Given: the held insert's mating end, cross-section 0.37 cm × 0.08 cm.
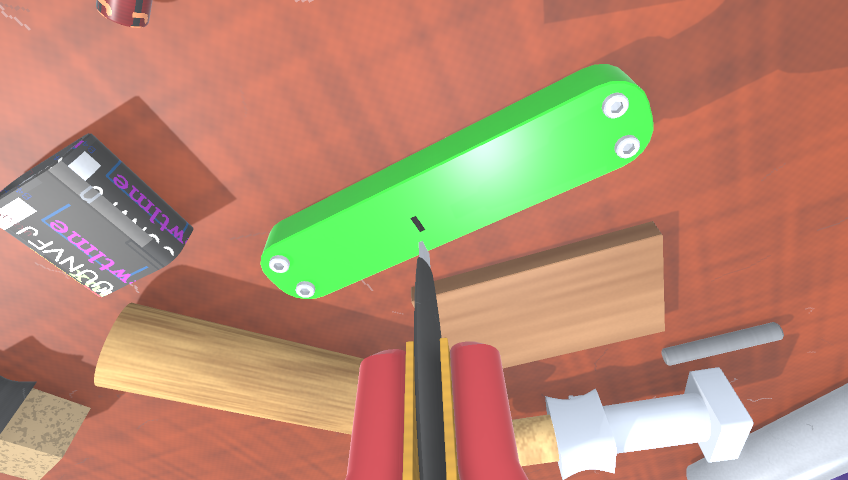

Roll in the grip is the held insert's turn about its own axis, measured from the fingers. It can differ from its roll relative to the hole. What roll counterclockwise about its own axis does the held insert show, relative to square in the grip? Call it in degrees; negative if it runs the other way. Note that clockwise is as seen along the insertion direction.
14

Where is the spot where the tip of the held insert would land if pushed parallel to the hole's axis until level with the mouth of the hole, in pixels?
(422, 226)

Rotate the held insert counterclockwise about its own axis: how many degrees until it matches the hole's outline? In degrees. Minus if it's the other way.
7

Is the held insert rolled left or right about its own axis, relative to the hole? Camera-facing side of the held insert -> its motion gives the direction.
right

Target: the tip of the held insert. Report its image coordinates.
(424, 247)

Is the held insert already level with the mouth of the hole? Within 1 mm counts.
no

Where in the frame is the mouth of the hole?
(417, 224)

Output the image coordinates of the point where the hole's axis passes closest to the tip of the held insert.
(418, 245)

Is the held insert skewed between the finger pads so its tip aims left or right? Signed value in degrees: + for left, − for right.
1

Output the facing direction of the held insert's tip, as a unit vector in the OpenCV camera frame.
[-0.03, -0.63, 0.77]

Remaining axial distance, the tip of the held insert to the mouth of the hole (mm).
7 mm

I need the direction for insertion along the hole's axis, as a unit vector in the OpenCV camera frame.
[-0.03, -0.63, 0.77]

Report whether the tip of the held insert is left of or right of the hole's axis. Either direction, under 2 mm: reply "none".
none

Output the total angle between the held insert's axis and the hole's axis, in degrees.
0°
